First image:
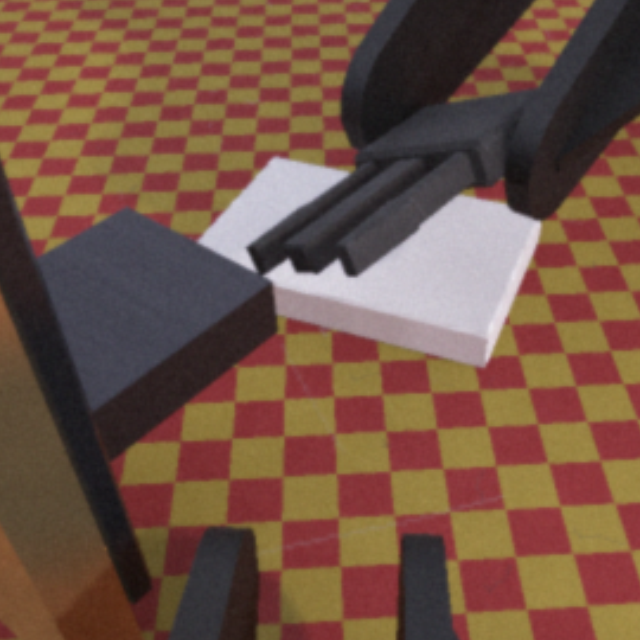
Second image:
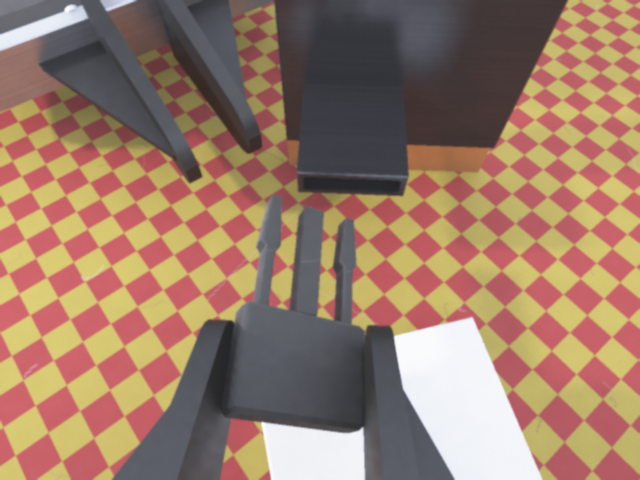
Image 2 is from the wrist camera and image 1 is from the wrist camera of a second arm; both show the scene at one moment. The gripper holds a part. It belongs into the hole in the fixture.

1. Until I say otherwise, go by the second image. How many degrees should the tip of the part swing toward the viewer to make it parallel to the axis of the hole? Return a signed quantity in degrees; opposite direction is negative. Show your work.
If it were straight, the part would be seen about 57° from end-on
It's seen about 55° from end-on
Its back end leans 57 - 55 = 2° toward the viewer, so its tip points away from the viewer
So: +2
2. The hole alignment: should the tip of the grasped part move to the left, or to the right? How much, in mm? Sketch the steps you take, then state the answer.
Tip at [311, 212], hole at [351, 185]
Gap along the axis ≈ 9.0 mm
Pushed straight in, it lands at [313, 183]
Its miss has a component of 38.5 px to the left
Scale that way ≈ 3.83 px/mm
Offset = 38.5 / 3.83 = 10.1 mm
So: right, 10.1 mm
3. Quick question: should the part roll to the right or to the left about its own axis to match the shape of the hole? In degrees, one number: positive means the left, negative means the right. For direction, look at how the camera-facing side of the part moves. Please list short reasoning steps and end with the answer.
Across its tip, its midline runs from [269, 199] to [350, 224]
Matched to the hole, that would run from [267, 210] to [355, 214]
So it's rolled about 25° to the right
So: +25
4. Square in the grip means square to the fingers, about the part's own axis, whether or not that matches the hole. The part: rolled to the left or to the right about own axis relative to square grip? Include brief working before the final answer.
Across its tip, its midline runs from [269, 199] to [350, 224]
Square in the fingers, that would run from [267, 210] to [355, 214]
So it's rolled about 25° to the right
So: right
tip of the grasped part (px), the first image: [298, 261]
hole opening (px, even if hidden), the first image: [202, 266]
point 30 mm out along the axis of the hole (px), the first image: [337, 176]
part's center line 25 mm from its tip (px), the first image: [404, 181]
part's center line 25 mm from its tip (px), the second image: [303, 304]
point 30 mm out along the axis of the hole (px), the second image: [350, 291]
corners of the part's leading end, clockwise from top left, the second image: [273, 194], [354, 220], [345, 229], [266, 204]
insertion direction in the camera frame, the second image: [0.04, -0.87, 0.49]
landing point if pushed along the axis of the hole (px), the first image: [254, 292]
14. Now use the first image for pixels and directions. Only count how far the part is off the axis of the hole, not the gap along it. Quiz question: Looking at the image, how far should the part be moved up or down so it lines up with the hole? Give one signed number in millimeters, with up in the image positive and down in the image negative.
+7.0 mm
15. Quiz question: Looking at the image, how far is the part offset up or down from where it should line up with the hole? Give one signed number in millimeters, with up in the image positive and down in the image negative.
-7.0 mm
